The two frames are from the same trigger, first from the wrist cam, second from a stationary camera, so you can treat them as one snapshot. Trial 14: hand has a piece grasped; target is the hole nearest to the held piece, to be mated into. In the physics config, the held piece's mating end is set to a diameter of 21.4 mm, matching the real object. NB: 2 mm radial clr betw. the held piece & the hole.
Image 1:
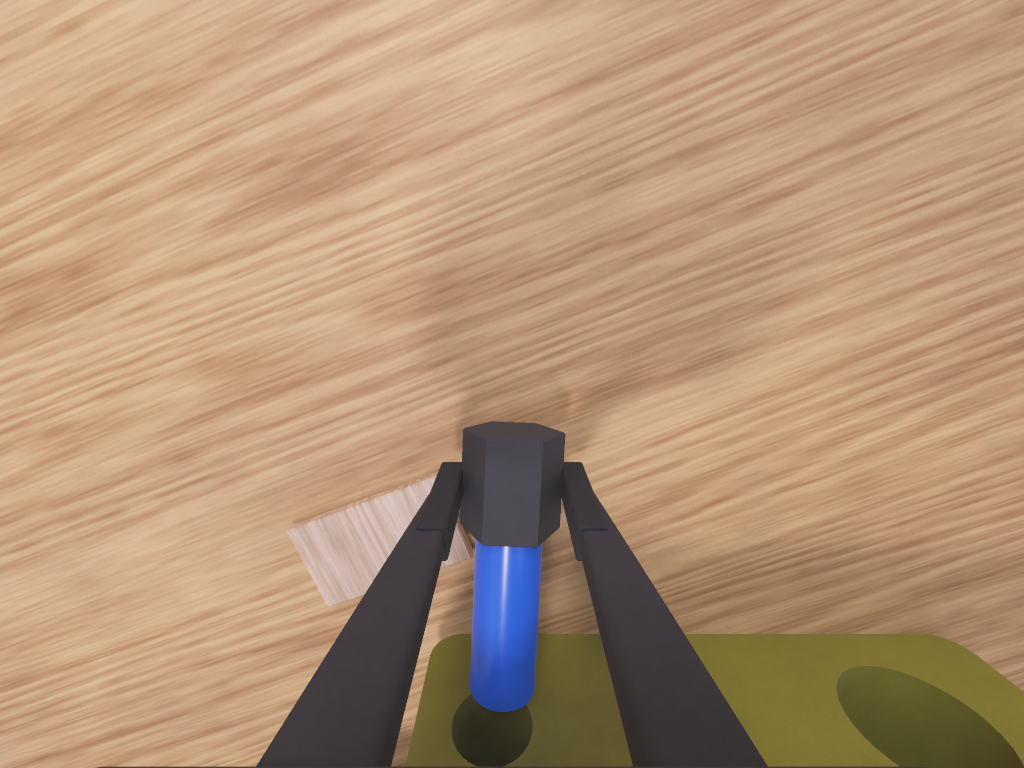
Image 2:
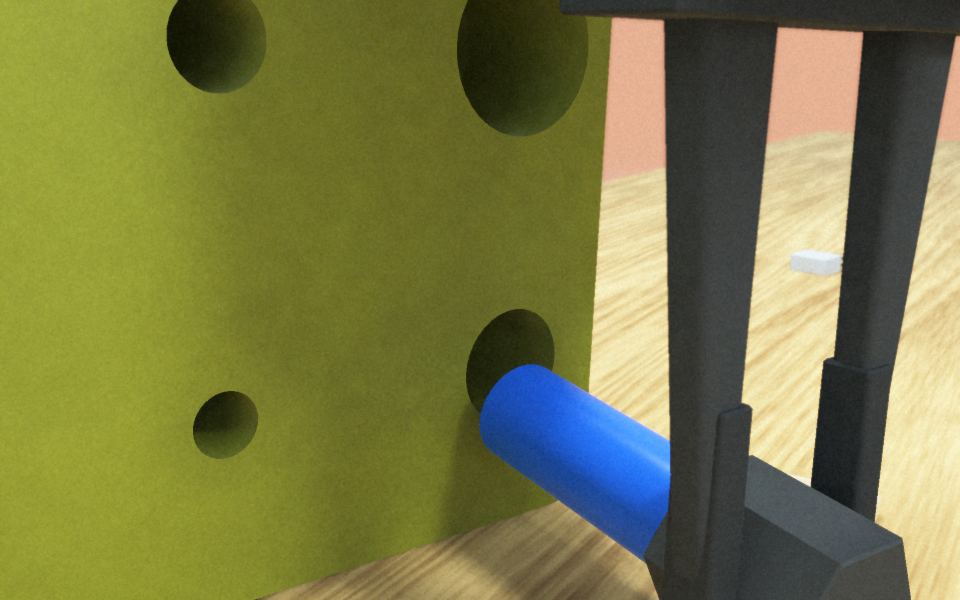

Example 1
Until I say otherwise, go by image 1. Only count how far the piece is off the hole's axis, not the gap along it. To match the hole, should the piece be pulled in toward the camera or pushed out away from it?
Pulled in
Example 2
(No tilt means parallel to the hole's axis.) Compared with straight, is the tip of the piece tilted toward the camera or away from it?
The tip is tilted 6° toward the camera.
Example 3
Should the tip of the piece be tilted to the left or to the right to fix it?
The tip should be tilted to the right.
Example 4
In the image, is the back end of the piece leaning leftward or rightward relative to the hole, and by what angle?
Rightward, 3°
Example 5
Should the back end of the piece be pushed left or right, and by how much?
Left, 3°
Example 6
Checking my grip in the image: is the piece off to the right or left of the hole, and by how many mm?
Right, 3 mm
